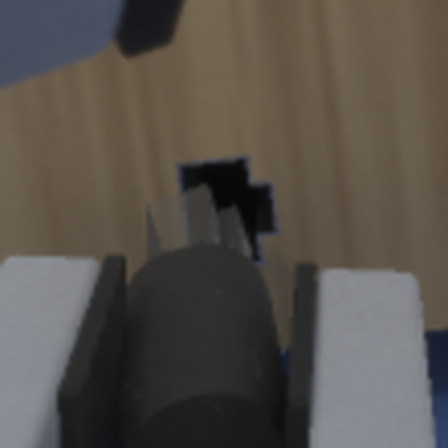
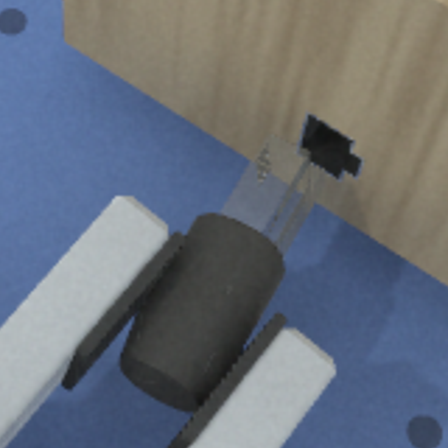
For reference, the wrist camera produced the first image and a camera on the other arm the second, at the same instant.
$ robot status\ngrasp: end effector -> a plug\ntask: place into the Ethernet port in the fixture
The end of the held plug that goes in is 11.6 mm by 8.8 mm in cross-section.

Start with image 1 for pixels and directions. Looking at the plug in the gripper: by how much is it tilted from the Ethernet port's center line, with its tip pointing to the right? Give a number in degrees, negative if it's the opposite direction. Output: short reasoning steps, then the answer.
Tip at [193, 240]
30 mm back along its center line: [204, 402]
If it were straight, that would be at [170, 405]
The difference has a component of 33.1 px to the right
At about 11.69 px/mm, that's 33.1 / 11.69 = 2.8 mm
Its tail end leans asin(2.8 / 30) = 5° that way, so its tip points to the left
=> -5
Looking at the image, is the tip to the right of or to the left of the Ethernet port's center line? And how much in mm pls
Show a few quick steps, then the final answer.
Tip at [193, 240], Ethernet port at [220, 213]
Gap along the axis ≈ 4.8 mm
Pushed straight in, it lands at [196, 220]
Its miss has a component of 23.3 px to the left
Scale that way ≈ 9.05 px/mm
Offset = 23.3 / 9.05 = 2.6 mm
=> Left, 2.6 mm
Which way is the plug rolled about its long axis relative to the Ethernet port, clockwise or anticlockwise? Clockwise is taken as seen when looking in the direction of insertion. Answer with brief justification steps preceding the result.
Across its tip, its midline runs from [153, 253] to [232, 227]
Matched to the Ethernet port, that would run from [152, 247] to [234, 233]
So it's rolled about 9° anticlockwise
=> Anticlockwise
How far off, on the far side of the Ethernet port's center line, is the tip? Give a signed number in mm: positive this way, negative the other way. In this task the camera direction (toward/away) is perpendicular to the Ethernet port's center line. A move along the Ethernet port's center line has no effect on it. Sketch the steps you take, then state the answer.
Image 1: tip at [193, 240], Ethernet port at [220, 213]
Image 2: tip at [290, 162], Ethernet port at [324, 147]
Let g be the gap along the axis, d the offset away from image 1's camera, and s the offset to the right in image 1
s ≈ -2.6 mm
In image 1 it looks 3.0 mm out along the axis: 0.44 g + 0.9 d + 0.02 s = 3.0
In image 2 it looks 4.6 mm out along the axis: 0.89 g + 0.46 d + 0.04 s = 4.6
Solving: g = 4.7 mm, d = 1.1 mm
=> 1.1
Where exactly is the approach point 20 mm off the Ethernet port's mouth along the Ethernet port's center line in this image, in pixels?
[210, 308]
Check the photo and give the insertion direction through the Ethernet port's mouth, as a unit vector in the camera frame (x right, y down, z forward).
[-0.02, -0.21, 0.98]
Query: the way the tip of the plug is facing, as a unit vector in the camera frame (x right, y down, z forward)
[-0.12, -0.21, 0.97]
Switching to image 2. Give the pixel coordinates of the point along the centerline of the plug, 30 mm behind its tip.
[189, 332]
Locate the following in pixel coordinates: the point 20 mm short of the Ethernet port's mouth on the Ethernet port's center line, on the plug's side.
[248, 249]
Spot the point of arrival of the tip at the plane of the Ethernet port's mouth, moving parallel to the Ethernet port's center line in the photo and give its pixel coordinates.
[308, 138]
